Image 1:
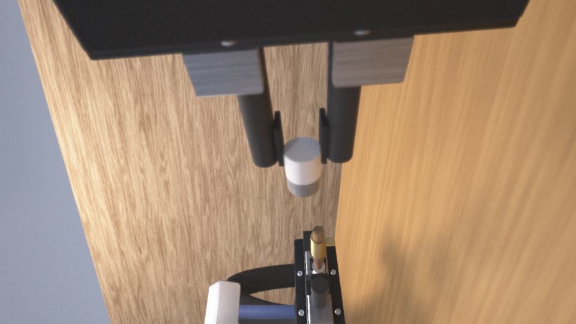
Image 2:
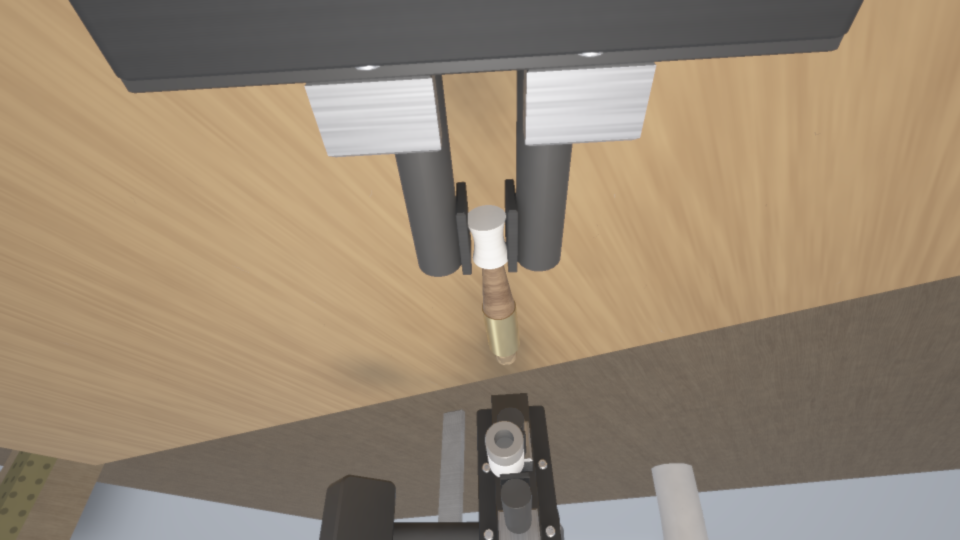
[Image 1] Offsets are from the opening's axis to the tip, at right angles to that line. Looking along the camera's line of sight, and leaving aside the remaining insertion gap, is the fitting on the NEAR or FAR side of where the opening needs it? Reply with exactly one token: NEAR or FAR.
FAR
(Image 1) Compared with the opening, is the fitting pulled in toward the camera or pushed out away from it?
Pushed out
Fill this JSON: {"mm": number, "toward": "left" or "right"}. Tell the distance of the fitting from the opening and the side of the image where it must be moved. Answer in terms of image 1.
{"mm": 7.3, "toward": "left"}
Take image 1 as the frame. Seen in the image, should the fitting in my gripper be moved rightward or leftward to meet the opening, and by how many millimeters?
Leftward, 7.3 mm
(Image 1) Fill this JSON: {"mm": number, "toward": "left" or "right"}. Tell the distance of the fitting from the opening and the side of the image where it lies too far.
{"mm": 7.3, "toward": "right"}
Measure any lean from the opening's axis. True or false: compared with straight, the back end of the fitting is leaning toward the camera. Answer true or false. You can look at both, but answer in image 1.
true
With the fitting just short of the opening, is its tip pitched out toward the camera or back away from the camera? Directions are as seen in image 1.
Back away from the camera
